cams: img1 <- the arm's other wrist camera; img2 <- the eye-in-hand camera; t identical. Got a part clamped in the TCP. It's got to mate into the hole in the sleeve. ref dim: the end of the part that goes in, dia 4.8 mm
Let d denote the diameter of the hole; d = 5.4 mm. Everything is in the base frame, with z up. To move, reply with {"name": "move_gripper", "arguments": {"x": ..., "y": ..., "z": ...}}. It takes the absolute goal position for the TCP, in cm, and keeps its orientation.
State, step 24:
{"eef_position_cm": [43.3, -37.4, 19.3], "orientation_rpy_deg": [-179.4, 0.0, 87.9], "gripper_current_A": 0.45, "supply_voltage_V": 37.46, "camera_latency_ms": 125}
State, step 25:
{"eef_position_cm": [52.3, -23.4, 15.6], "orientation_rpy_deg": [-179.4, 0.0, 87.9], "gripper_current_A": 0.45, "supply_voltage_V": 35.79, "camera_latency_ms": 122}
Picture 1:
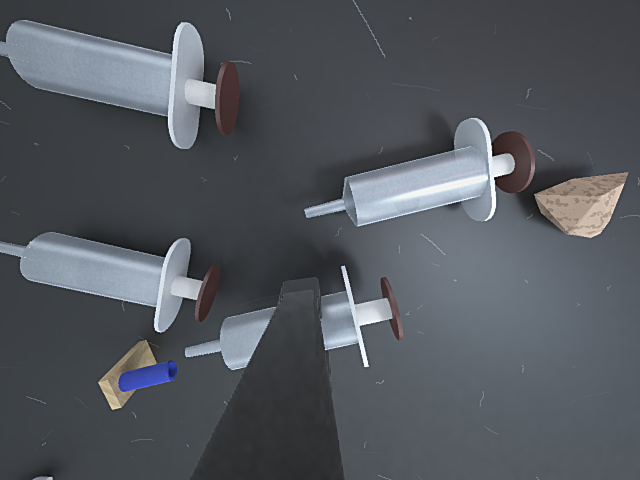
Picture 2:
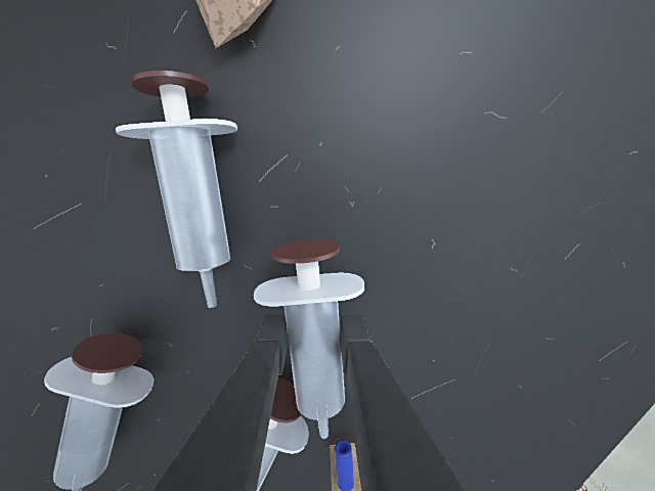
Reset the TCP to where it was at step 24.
{"name": "move_gripper", "arguments": {"x": 43.3, "y": -37.4, "z": 19.3}}

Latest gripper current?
0.45 A

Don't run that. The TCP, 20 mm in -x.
{"name": "move_gripper", "arguments": {"x": 50.3, "y": -23.4, "z": 15.6}}
